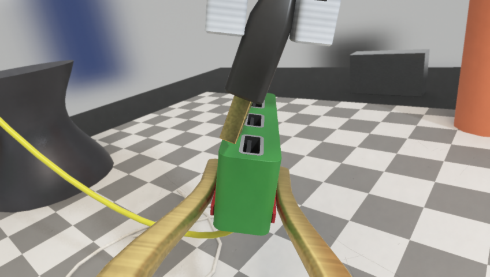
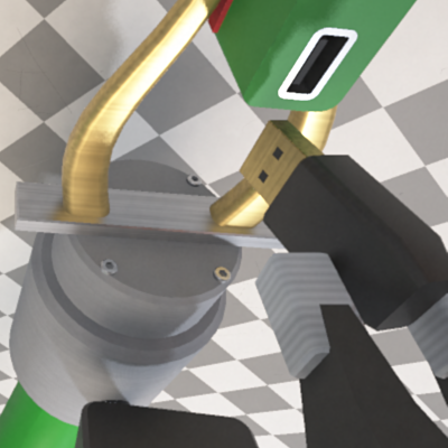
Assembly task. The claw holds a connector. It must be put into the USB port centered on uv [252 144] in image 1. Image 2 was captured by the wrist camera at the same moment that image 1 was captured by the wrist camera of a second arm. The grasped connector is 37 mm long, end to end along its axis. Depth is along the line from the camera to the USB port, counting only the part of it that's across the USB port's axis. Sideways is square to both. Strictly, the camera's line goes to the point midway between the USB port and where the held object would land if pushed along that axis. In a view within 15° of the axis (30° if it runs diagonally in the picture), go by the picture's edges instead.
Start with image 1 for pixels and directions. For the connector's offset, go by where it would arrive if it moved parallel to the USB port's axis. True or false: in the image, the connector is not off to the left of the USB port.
False

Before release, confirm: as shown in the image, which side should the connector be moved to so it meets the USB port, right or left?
Right

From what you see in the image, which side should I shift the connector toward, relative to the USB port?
The right

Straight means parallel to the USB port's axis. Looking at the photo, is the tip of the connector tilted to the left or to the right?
To the left.

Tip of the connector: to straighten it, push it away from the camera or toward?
Away

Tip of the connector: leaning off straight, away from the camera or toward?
Toward

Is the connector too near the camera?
Yes
